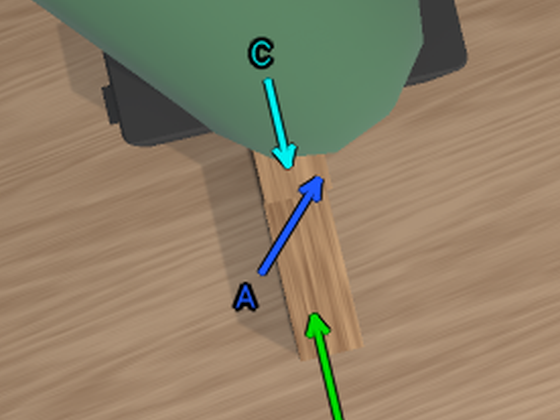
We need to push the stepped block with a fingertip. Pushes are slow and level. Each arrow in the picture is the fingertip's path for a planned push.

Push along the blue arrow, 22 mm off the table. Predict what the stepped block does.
It slides along with almost no turn.
